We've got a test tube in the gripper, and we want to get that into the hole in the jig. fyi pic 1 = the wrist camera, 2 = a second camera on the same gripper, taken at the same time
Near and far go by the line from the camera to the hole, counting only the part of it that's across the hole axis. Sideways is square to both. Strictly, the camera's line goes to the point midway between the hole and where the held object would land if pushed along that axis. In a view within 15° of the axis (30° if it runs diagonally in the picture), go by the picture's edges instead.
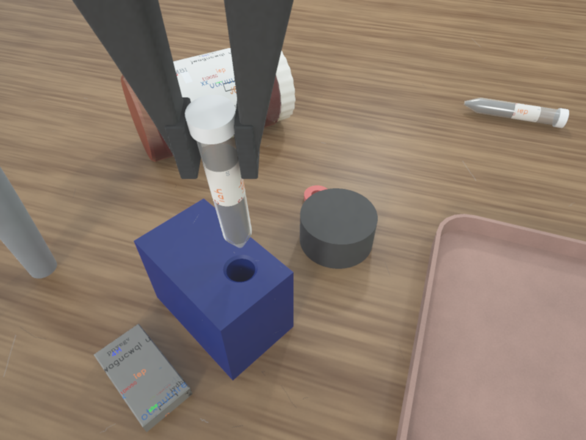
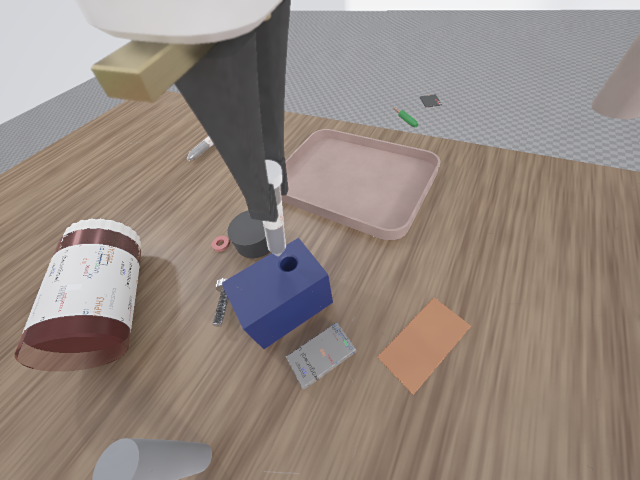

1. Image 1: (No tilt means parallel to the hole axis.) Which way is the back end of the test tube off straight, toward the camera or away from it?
Toward the camera, by 9°.
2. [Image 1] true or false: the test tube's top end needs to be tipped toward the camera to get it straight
false
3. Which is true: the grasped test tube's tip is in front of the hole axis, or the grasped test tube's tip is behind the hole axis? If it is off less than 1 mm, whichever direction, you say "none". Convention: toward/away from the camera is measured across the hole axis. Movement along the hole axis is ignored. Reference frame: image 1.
Behind
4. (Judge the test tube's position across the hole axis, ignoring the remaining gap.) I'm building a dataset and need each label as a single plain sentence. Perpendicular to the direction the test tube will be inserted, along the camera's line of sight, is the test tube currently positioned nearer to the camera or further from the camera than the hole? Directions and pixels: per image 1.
It is positioned further from the camera.
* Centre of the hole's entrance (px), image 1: [240, 268]
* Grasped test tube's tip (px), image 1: [240, 244]
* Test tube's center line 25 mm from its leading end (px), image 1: [233, 214]
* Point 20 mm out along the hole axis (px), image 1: [236, 240]
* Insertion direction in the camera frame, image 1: [0.00, 0.68, 0.73]
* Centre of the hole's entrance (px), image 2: [288, 262]
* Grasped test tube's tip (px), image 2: [278, 254]
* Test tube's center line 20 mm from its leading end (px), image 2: [275, 239]
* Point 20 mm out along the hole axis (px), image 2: [282, 247]
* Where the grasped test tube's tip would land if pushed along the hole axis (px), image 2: [281, 261]
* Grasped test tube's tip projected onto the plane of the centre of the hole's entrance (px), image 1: [242, 258]
